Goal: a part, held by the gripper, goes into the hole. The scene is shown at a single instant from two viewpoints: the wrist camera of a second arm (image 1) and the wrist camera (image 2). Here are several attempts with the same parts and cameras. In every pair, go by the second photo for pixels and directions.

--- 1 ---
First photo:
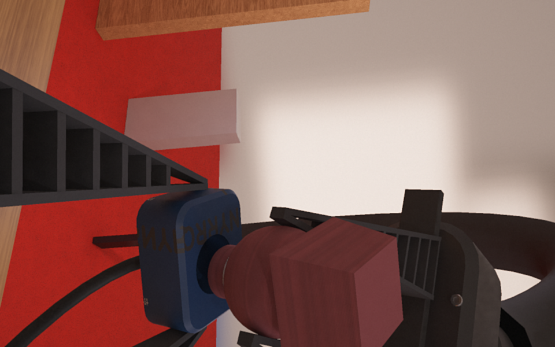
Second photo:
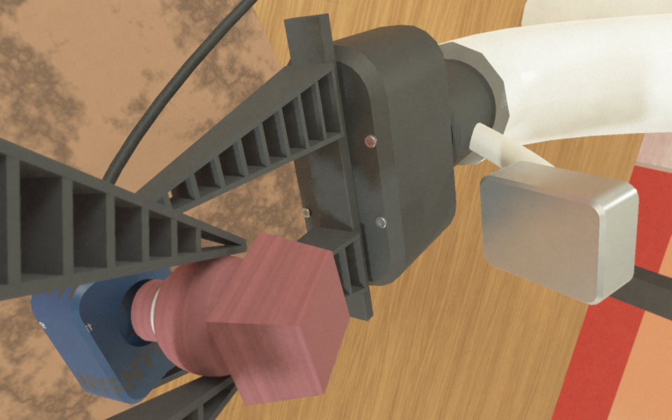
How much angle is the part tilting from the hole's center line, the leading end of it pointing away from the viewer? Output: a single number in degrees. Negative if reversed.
-7.2

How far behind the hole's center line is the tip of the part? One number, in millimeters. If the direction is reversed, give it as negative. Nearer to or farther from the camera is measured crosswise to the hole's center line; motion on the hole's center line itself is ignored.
-1.7

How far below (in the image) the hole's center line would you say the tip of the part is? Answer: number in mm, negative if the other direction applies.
-0.9

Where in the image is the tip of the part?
(150,309)

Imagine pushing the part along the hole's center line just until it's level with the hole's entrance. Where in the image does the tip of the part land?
(141,308)

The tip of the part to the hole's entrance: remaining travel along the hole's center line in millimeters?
3.5 mm

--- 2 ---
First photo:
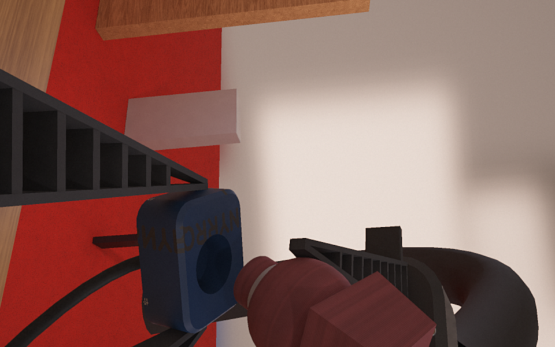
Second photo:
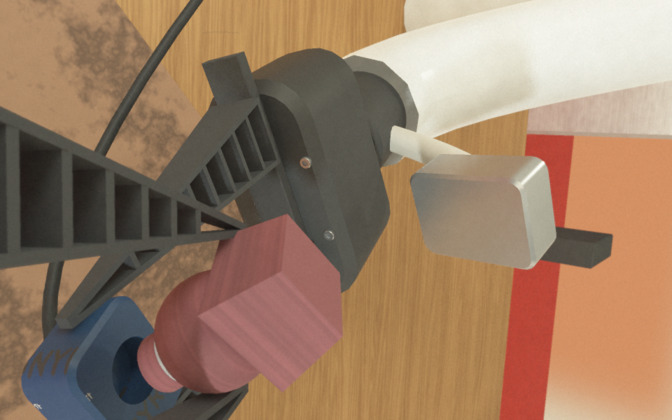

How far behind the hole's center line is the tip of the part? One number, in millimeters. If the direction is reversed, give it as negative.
-4.5

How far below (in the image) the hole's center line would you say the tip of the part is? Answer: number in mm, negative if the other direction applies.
-0.9

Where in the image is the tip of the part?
(160,364)

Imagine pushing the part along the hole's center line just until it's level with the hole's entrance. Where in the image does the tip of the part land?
(124,367)

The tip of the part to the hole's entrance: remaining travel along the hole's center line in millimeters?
11.5 mm

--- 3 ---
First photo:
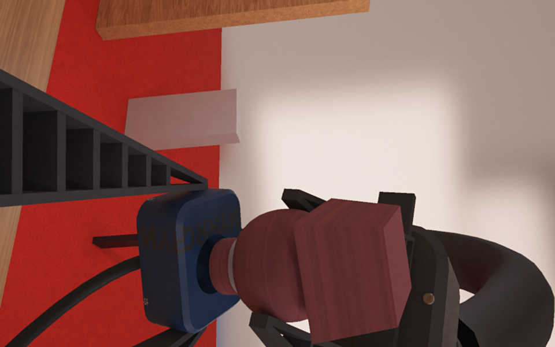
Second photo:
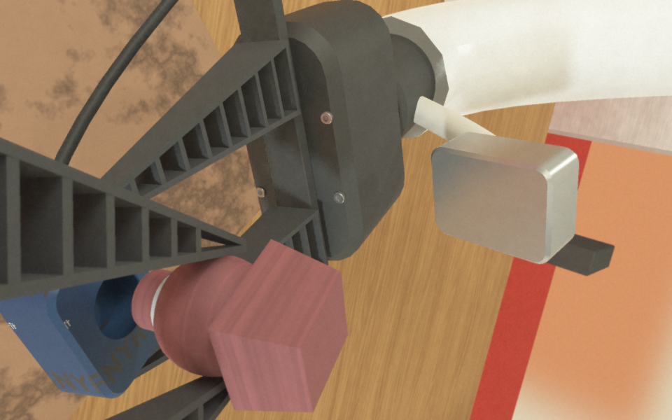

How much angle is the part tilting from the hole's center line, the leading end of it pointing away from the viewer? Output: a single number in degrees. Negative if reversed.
-2.1

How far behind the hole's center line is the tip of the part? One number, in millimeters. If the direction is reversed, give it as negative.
3.9

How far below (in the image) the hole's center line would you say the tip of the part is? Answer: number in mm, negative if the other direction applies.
-1.9

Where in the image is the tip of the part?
(151,298)

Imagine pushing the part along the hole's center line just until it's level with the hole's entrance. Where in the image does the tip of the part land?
(132,297)

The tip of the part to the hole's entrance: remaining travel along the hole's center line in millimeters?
6.2 mm

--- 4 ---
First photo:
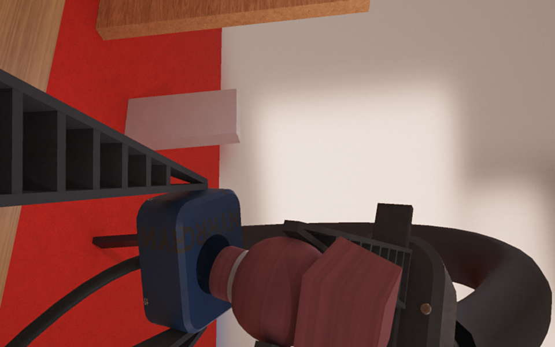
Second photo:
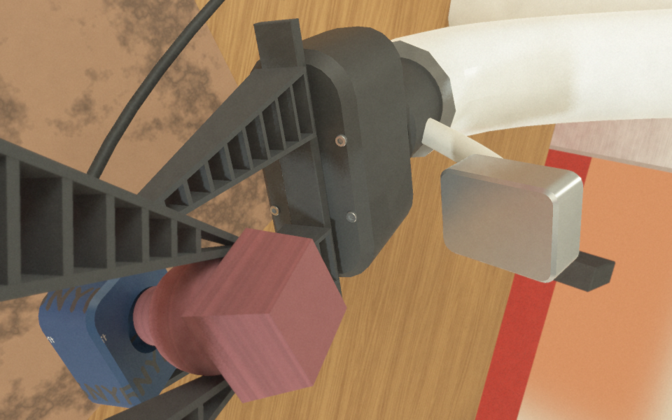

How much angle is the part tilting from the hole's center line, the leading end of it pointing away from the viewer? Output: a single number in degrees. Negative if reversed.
10.3

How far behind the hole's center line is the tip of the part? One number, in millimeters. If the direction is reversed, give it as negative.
-1.5

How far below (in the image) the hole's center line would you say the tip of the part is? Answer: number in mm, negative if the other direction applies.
-1.2

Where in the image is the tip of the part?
(155,315)

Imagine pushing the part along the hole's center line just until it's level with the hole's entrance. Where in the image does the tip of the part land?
(147,314)

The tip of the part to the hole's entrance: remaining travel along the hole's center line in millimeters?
2.7 mm

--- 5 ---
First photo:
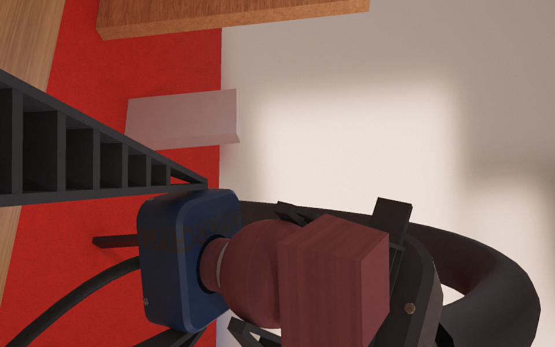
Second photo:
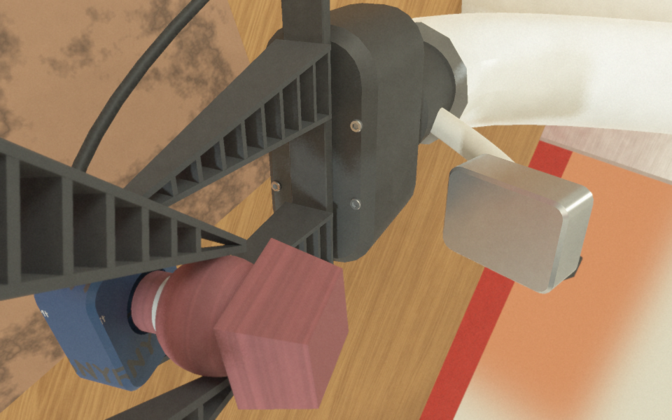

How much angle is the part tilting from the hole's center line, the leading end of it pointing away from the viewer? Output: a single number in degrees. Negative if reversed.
0.0

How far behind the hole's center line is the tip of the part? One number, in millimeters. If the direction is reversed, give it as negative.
0.0

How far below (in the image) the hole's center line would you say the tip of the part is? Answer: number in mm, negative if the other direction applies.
0.0

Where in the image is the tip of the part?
(150,300)

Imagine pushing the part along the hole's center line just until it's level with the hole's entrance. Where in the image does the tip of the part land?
(149,300)

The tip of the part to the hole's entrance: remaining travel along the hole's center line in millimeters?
0.2 mm
